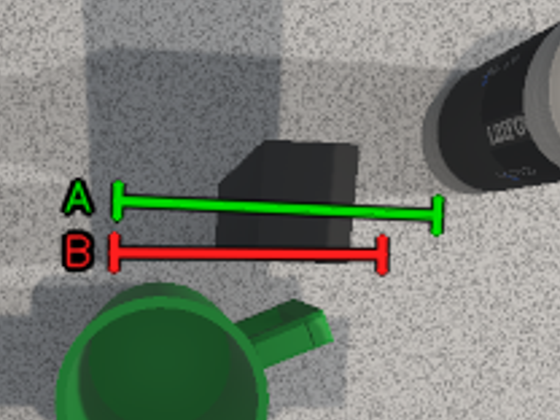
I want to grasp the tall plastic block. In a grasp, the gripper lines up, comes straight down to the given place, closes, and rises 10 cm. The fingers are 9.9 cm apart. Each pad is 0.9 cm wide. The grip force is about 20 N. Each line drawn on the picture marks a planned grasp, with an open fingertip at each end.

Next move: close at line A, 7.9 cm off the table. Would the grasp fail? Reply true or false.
false
